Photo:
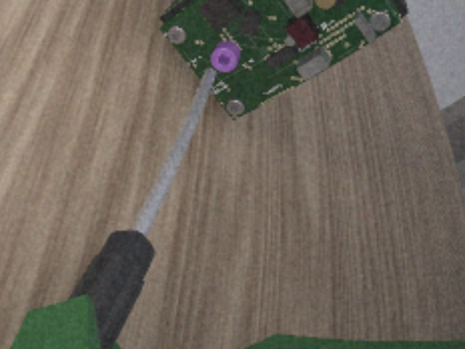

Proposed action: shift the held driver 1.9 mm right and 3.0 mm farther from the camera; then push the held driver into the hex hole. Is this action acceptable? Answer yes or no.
No. That move goes the wrong way. Tilt the held driver's rear end 4° left, pivoting on its tip. Roll it 17° counterclockwise, as seen from its rear end. Shift the held driver 1.9 mm right and 3.0 mm closer to the camera. Then slide it straight in.
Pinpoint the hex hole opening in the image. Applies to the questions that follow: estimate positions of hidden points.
(223, 60)
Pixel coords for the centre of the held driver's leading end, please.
(210, 72)
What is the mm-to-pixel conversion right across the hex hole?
2.8
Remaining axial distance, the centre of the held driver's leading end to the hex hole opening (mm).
5.6 mm
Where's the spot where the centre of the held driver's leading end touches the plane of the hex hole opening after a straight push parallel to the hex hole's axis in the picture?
(215, 64)
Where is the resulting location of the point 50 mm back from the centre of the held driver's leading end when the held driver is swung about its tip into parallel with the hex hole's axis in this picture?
(156, 165)
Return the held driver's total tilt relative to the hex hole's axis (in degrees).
4°
